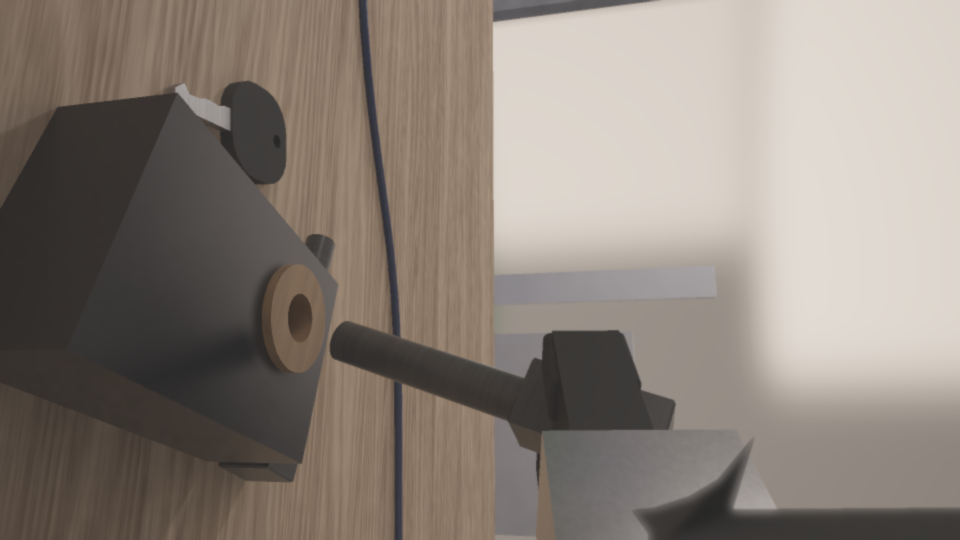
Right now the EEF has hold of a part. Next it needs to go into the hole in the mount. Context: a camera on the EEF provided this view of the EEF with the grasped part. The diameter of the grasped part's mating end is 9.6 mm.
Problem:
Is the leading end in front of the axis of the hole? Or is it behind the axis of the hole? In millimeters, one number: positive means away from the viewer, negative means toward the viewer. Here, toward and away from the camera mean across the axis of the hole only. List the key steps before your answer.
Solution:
Leading end at (342, 340), hole at (300, 318)
Gap along the axis ≈ 9.4 mm
Pushed straight in, it lands at (306, 341)
Its miss has a component of 5.9 px away from the viewer
Scale that way ≈ 2.08 px/mm
Offset = 5.9 / 2.08 = 2.8 mm
Final answer: +2.8

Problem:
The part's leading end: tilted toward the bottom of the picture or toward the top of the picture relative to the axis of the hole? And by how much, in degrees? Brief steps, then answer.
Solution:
Leading end at (342, 340)
50 mm back along its center line: (539, 407)
If it were straight, that would be at (555, 335)
The difference has a component of 67.4 px toward the bottom of the picture
At about 4.8 px/mm, that's 67.4 / 4.8 = 14.0 mm
Its back end leans asin(14.0 / 50) = 16° that way, so its leading end points toward the top of the picture
Final answer: Up, 16°

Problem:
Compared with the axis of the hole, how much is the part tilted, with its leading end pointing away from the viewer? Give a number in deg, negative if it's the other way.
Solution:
+11
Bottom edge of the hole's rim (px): (300, 342)
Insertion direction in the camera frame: [-0.98, 0.04, 0.20]
